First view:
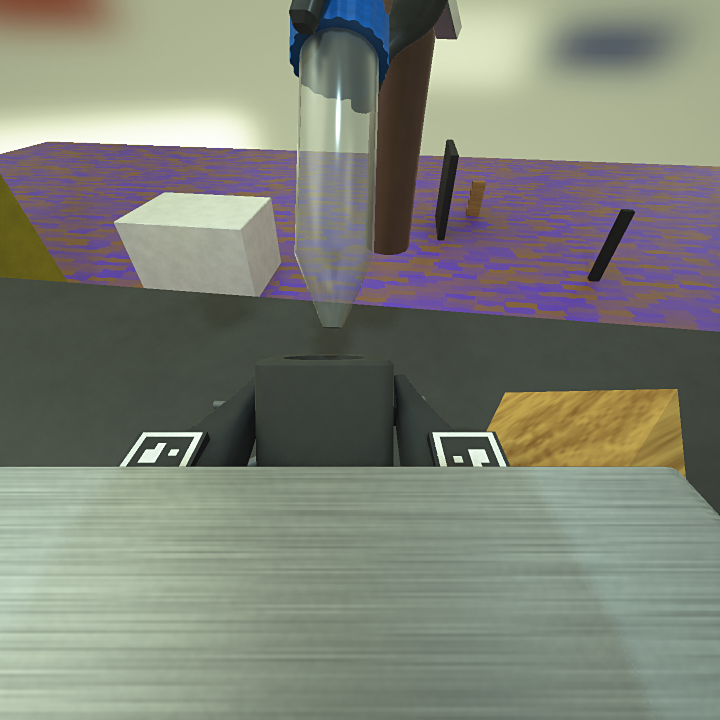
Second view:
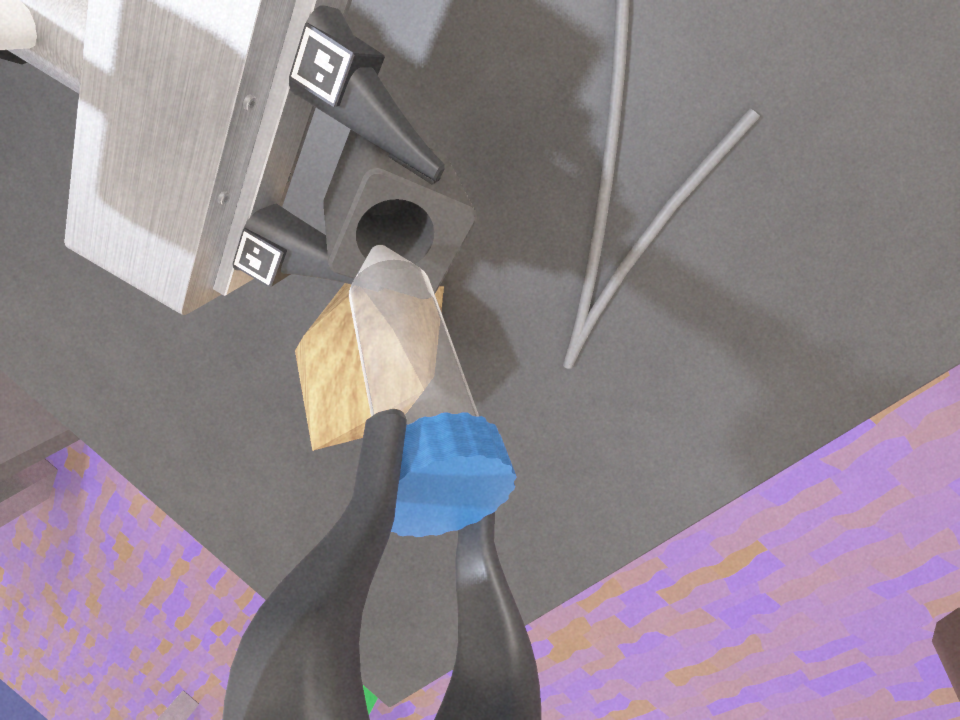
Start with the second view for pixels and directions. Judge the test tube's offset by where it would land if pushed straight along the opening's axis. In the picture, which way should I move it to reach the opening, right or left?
right

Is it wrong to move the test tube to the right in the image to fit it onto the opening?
No

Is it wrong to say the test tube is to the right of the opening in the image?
Yes

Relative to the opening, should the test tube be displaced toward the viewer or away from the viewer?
Away from the viewer

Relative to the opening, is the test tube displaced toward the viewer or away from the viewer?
Toward the viewer

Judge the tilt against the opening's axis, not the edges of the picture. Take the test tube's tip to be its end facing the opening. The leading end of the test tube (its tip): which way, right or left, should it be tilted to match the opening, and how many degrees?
Right, 2°

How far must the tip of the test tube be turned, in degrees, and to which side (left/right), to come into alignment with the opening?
2 degrees, right

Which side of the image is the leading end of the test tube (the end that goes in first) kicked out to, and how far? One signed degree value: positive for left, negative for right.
2°

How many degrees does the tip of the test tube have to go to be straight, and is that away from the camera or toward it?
3°, away from the camera
